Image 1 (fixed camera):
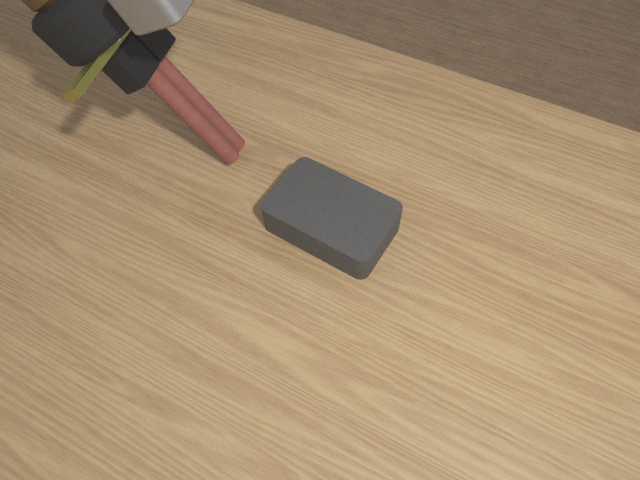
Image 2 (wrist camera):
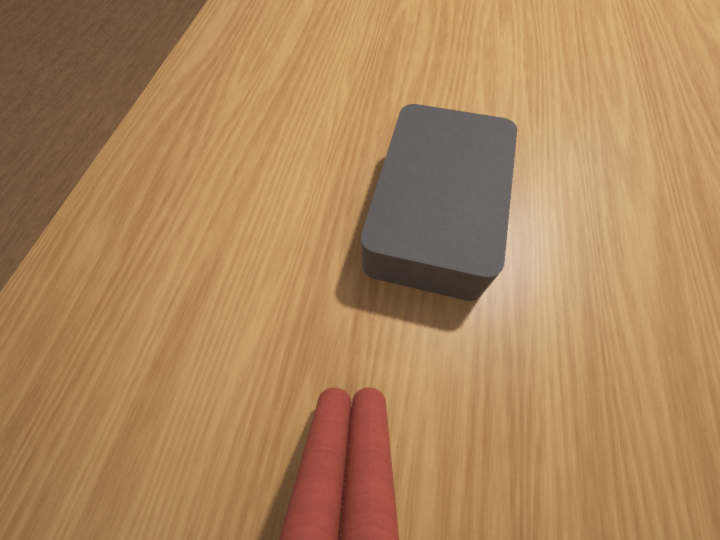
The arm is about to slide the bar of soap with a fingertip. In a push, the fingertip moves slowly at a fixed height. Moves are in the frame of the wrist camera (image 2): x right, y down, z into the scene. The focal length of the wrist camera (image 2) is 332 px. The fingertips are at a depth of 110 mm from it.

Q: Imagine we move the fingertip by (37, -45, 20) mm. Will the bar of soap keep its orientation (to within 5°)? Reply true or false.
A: false
